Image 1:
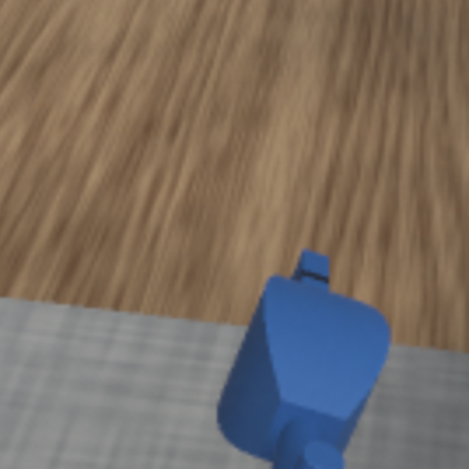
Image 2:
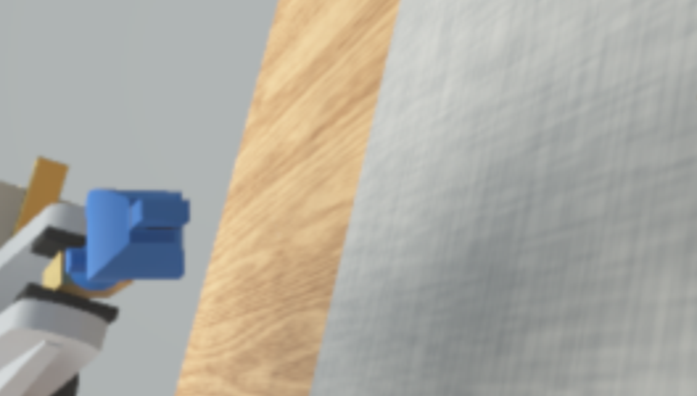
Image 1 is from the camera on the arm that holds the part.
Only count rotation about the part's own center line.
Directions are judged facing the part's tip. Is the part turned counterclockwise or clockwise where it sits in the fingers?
counterclockwise
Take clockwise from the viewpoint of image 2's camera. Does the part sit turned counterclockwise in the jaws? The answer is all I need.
yes
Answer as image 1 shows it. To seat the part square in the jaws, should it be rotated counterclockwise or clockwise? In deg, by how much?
counterclockwise, 16 degrees
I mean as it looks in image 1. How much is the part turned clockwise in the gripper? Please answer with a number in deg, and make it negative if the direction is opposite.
16
